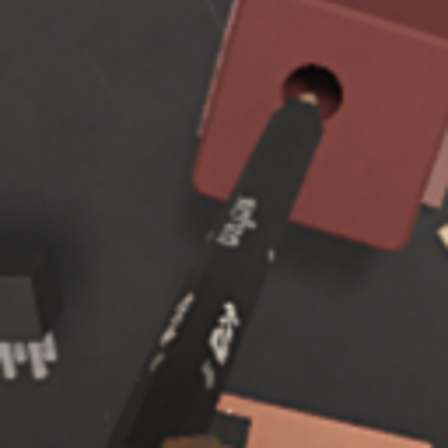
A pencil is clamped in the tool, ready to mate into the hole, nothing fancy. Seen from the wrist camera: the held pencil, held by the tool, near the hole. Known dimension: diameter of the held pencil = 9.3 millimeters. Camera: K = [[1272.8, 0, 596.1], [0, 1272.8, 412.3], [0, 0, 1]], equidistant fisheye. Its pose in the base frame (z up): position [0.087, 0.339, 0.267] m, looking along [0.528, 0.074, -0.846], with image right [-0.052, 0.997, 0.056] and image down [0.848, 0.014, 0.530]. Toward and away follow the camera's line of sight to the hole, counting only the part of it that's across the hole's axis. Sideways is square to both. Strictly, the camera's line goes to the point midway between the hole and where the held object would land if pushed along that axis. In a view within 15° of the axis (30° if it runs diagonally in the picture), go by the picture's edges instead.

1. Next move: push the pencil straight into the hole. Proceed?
Yes. It's lined up and straight, so push it straight in.

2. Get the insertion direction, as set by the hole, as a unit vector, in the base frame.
[0.00, 0.00, -1.00]

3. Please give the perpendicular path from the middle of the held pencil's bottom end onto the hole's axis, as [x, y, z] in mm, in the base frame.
[0.1, 0.0, 0.0]

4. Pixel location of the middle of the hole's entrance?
(312, 93)

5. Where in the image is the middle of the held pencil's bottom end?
(311, 95)

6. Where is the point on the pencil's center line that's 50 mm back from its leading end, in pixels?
(259, 205)

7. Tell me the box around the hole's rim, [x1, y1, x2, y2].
[281, 63, 343, 123]

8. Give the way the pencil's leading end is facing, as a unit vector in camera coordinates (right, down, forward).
[-0.06, -0.53, 0.84]

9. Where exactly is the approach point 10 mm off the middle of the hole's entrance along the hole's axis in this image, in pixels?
(303, 111)

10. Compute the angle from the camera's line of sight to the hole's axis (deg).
19.7 degrees

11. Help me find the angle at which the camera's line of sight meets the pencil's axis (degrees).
19.9 degrees

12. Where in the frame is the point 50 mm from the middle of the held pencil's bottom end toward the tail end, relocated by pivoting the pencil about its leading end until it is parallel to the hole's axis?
(259, 204)

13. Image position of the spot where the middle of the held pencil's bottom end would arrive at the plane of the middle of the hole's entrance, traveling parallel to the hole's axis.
(312, 93)

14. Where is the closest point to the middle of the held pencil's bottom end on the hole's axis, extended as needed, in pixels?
(311, 95)
